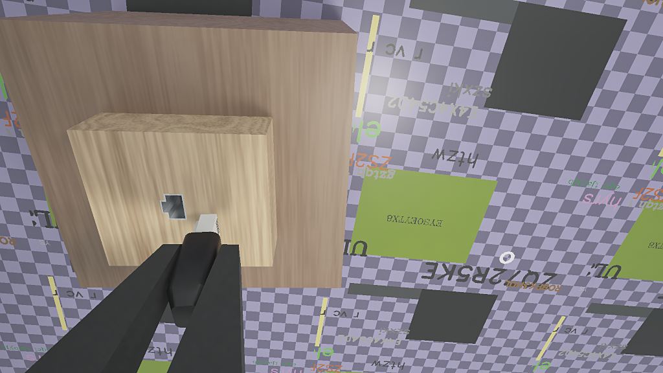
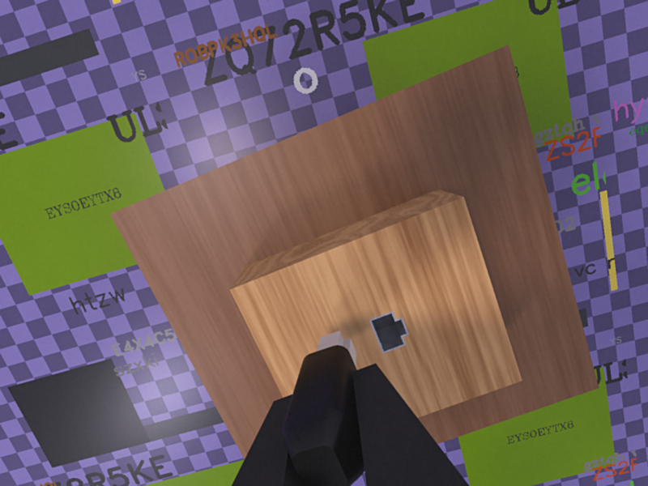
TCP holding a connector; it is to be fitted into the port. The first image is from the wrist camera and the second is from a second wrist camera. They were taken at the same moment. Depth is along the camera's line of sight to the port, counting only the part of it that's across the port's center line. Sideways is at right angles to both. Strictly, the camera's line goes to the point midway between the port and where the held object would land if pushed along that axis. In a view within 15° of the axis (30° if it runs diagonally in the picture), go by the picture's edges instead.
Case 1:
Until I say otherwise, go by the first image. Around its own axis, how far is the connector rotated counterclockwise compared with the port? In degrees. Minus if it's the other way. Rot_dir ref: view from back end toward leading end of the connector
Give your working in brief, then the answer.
Across its leading end, its midline runs from [200, 225] to [220, 224]
Matched to the port, that would run from [200, 224] to [220, 224]
So it's rolled about 0°
Answer: 0
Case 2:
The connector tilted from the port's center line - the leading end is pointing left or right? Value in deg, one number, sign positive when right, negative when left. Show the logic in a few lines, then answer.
Leading end at [210, 224]
30 mm back along its center line: [197, 274]
If it were straight, that would be at [189, 270]
The difference has a component of 9.8 px right
At about 2.8 px/mm, that's 9.8 / 2.8 = 3.5 mm
Its back end leans asin(3.5 / 30) = 7° that way, so its leading end points left
Answer: -7
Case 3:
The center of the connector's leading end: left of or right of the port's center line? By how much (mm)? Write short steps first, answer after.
Leading end at [210, 224], port at [175, 207]
Gap along the axis ≈ 7.1 mm
Pushed straight in, it lands at [214, 215]
Its miss has a component of 38.4 px right
Scale that way ≈ 2.32 px/mm
Offset = 38.4 / 2.32 = 16.6 mm
Answer: right, 16.6 mm
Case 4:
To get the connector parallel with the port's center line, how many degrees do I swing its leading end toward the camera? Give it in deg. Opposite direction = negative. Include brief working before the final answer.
Leading end at [210, 224]
30 mm back along its center line: [197, 274]
If it were straight, that would be at [189, 270]
The difference has a component of 1.3 px away from the camera
At about 2.13 px/mm, that's 1.3 / 2.13 = 0.6 mm
Its back end leans asin(0.6 / 30) = 1° that way, so its leading end points toward the camera
Answer: -1
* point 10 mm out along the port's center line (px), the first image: [167, 219]
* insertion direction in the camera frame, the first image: [-0.04, -0.46, 0.89]
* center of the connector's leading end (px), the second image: [336, 349]
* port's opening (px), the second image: [387, 332]
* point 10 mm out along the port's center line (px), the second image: [393, 347]
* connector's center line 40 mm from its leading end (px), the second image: [324, 439]
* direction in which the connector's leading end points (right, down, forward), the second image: [0.10, -0.19, 0.98]
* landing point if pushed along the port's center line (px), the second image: [335, 339]
